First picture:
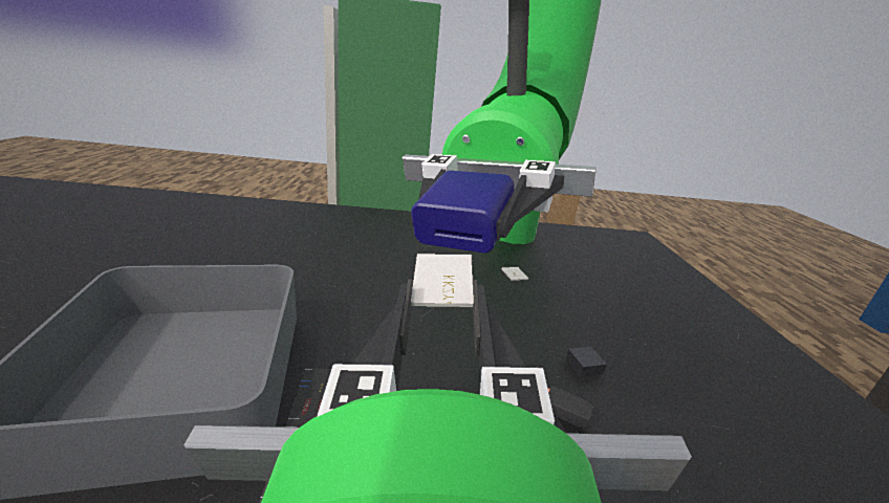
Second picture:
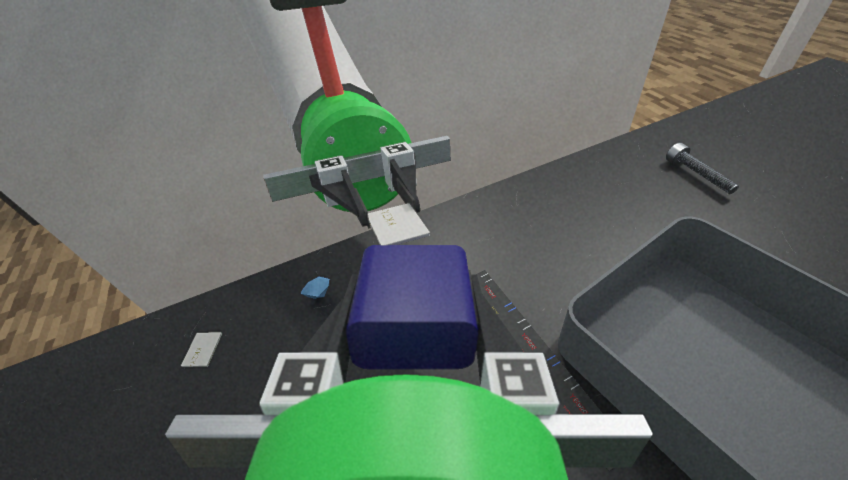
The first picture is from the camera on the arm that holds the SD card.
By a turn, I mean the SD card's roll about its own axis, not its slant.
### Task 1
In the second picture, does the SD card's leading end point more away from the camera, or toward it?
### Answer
toward
